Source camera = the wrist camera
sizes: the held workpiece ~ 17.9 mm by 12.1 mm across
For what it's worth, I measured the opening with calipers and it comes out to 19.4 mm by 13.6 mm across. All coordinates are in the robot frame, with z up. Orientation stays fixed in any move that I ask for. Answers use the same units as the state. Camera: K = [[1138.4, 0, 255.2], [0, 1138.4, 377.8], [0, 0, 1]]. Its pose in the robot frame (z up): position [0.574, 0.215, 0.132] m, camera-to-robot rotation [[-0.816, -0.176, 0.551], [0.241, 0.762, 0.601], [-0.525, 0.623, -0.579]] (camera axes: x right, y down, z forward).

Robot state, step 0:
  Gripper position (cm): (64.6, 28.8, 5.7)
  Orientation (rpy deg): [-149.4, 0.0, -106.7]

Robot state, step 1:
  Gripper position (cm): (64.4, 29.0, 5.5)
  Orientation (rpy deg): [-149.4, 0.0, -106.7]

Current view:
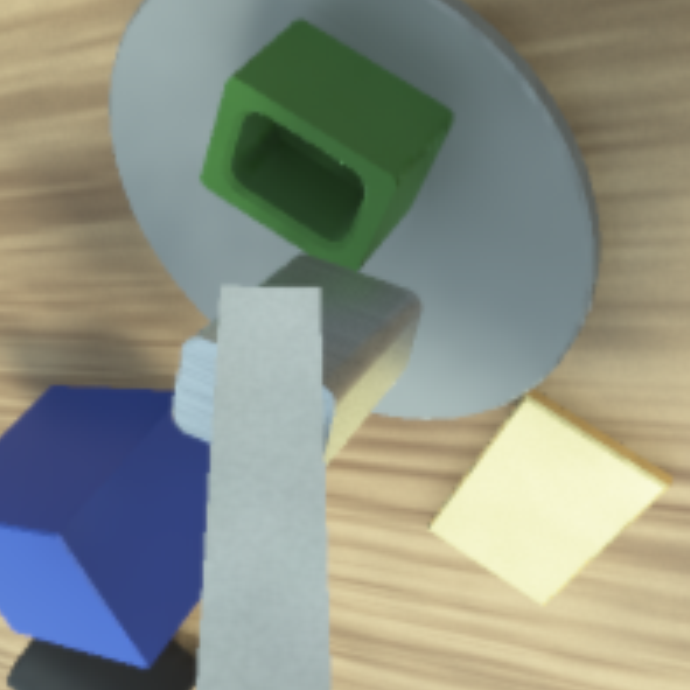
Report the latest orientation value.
[-149.4, 0.0, -106.7]
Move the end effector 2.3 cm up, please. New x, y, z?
(64.4, 29.0, 7.8)
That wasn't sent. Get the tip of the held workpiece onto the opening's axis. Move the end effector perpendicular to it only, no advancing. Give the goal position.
(65.8, 28.1, 5.5)
